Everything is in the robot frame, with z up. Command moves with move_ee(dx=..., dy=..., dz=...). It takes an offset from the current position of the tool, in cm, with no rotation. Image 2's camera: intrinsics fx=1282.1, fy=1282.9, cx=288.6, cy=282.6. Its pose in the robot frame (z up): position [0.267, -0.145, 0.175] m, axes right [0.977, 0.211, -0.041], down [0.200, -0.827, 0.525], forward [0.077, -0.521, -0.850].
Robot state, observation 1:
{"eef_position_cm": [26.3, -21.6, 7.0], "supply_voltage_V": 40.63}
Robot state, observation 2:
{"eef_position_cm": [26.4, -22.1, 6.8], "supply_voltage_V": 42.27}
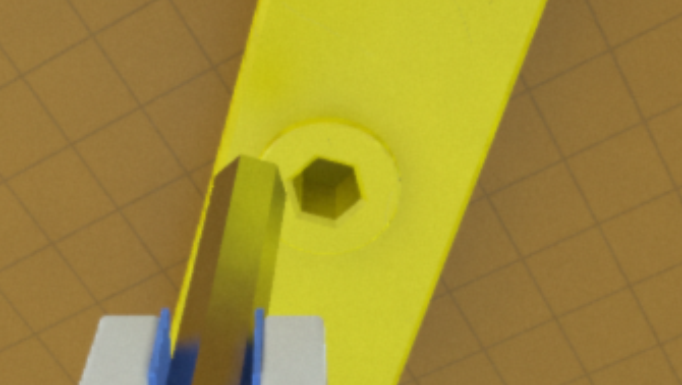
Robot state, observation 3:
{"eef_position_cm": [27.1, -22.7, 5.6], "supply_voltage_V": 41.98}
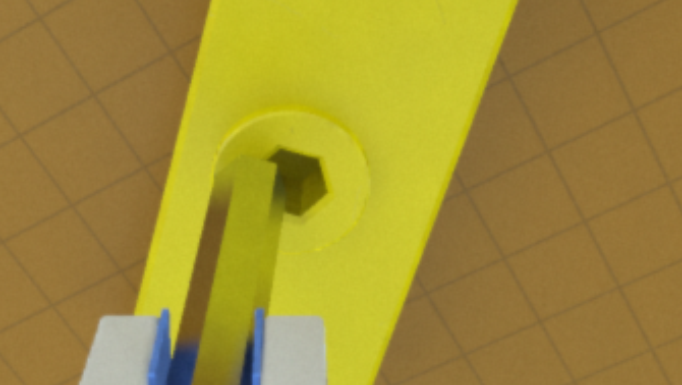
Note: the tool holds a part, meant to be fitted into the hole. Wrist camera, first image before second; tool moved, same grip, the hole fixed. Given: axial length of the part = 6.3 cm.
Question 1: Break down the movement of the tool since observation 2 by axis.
[0.7, -0.6, -1.2]
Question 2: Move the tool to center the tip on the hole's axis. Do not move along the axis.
move_ee(dx=0.5, dy=-0.1, dz=0.0)
